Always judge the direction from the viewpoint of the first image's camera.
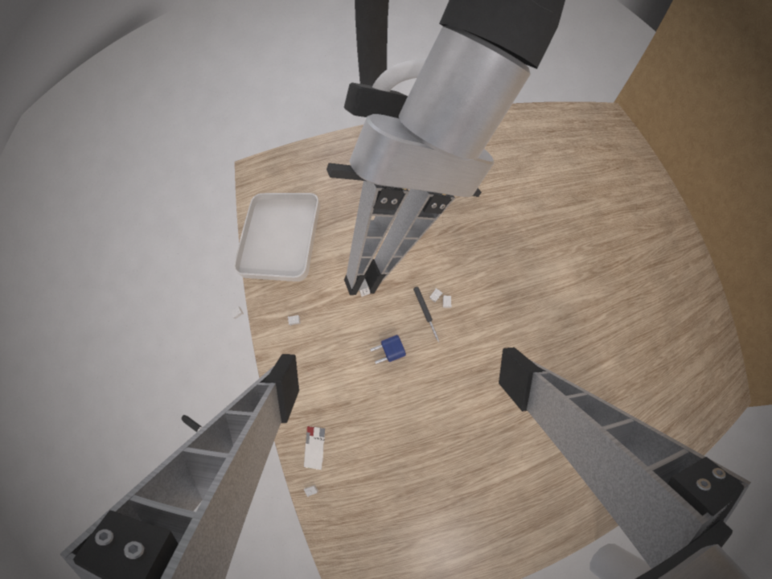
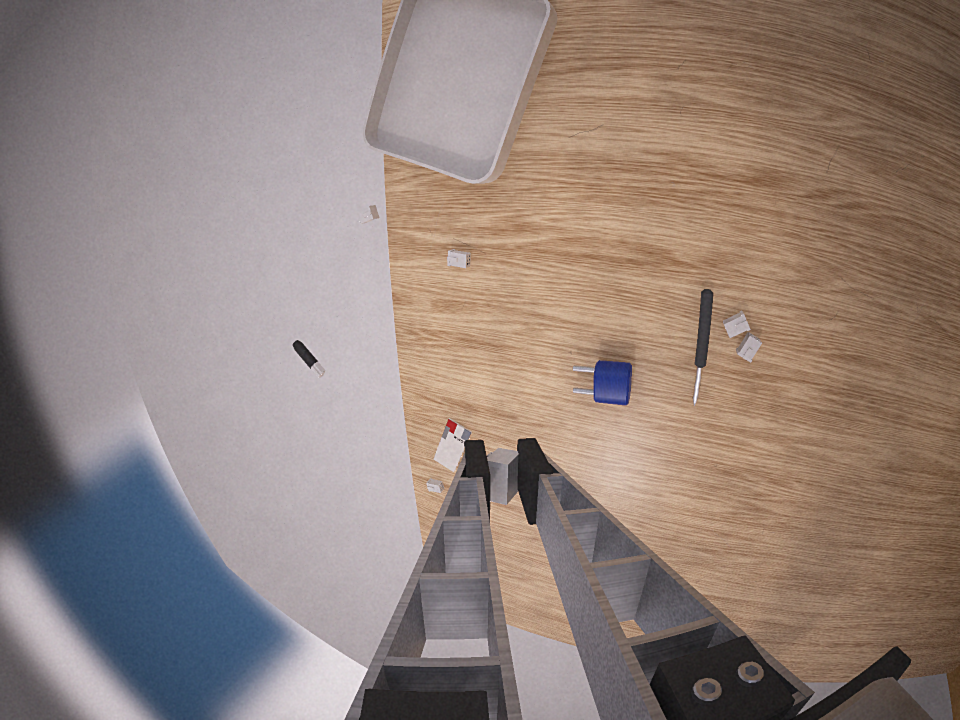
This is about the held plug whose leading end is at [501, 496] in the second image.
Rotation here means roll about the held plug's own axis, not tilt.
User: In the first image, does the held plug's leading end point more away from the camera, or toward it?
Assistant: Toward

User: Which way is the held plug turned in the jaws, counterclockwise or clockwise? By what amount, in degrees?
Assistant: Counterclockwise, 30°

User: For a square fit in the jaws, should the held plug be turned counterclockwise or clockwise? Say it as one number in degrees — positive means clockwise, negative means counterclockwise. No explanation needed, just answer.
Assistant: 30
